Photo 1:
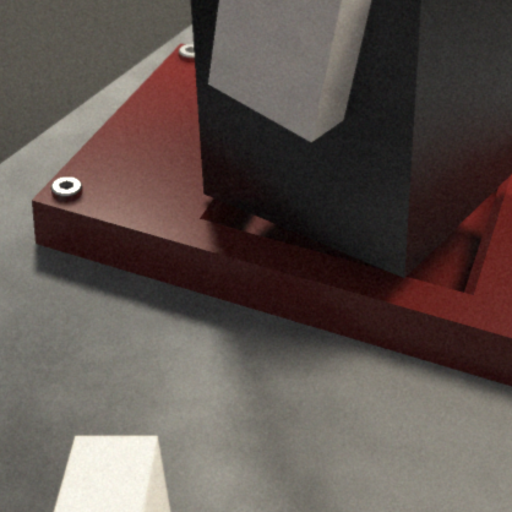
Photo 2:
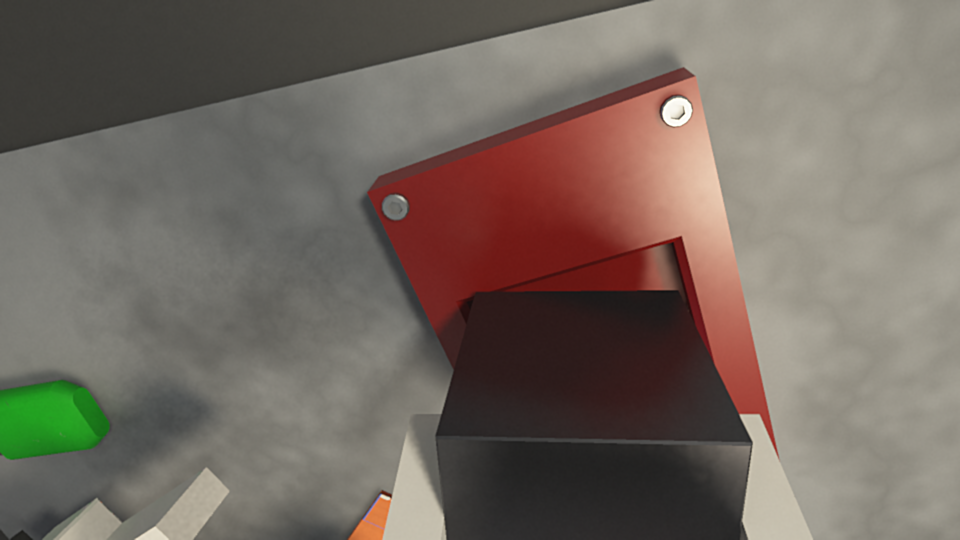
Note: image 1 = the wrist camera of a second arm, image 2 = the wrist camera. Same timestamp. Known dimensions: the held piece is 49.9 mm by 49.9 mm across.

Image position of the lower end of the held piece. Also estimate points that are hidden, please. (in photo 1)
x=364, y=180
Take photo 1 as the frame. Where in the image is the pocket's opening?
x=369, y=179
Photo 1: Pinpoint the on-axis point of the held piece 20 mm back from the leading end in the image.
x=367, y=99
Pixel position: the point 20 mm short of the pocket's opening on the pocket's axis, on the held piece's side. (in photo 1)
x=381, y=103
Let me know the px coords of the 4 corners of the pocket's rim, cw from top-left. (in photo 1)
x=294, y=95, x=510, y=147, x=465, y=286, x=211, y=215
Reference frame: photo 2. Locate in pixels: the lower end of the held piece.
x=574, y=376
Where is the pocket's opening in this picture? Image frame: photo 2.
x=596, y=361
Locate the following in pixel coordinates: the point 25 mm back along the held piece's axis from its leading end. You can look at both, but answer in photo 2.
x=578, y=435
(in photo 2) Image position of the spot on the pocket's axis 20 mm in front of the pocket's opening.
x=603, y=411
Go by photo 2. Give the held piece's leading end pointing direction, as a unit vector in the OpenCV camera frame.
[0.11, -0.37, 0.92]
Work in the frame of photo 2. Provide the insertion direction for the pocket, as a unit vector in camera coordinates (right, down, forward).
[0.09, -0.46, 0.88]
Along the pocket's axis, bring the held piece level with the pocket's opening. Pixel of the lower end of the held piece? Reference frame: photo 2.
x=573, y=367
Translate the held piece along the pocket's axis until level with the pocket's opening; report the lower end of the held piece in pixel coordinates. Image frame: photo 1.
x=362, y=194
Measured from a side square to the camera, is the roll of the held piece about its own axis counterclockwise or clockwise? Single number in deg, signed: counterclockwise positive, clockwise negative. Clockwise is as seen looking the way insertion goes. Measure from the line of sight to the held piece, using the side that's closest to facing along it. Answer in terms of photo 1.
-32
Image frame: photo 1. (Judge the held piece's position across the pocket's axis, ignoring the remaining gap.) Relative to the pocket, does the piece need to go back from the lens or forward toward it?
Back from the lens, 6.1 mm.
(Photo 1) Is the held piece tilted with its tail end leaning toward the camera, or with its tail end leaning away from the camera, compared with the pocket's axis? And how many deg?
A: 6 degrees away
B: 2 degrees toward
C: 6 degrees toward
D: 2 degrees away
D
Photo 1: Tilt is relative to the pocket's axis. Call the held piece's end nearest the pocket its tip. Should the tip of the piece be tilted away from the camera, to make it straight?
Yes
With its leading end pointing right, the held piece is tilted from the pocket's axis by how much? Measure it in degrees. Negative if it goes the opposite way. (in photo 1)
5
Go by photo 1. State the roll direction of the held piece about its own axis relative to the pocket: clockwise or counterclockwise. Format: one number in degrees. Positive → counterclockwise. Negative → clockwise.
-17
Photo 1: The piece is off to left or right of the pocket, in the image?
Left
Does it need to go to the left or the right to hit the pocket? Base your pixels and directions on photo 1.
right
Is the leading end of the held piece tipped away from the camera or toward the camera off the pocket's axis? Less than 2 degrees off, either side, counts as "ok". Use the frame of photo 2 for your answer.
Away
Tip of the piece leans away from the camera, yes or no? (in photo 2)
Yes
